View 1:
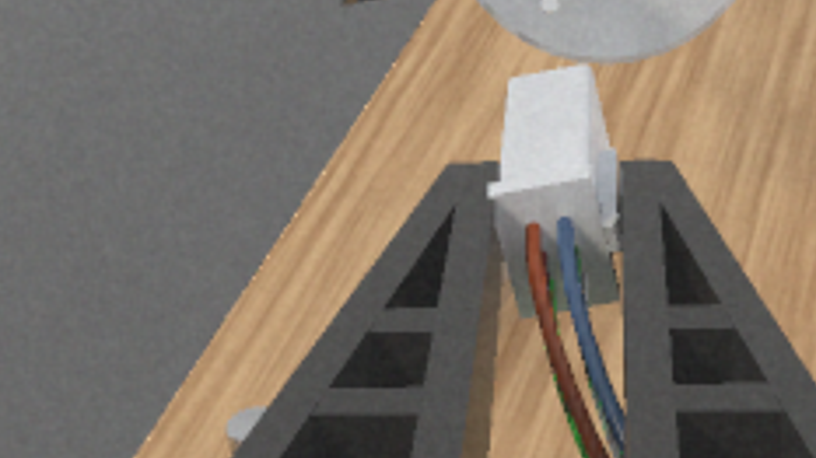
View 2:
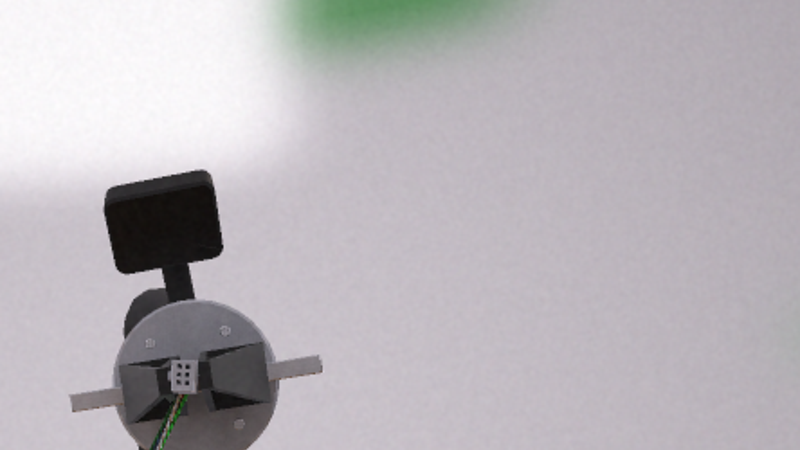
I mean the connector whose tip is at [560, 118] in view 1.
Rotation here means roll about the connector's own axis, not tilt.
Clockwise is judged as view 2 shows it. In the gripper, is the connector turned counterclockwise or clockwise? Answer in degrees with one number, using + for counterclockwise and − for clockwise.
-11
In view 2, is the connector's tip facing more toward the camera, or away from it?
toward
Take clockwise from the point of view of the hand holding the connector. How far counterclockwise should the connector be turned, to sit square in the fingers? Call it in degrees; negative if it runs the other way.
-11
